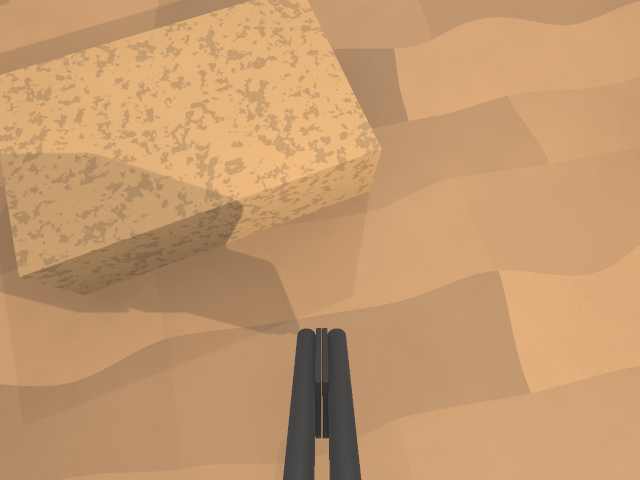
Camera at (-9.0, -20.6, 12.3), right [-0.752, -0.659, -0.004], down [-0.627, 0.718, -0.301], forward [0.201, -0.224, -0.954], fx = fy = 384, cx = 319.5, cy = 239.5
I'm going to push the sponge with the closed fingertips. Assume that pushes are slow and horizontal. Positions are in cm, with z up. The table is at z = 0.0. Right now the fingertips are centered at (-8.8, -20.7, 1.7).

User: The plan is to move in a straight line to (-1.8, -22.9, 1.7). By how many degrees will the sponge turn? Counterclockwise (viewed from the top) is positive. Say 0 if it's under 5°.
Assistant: 0
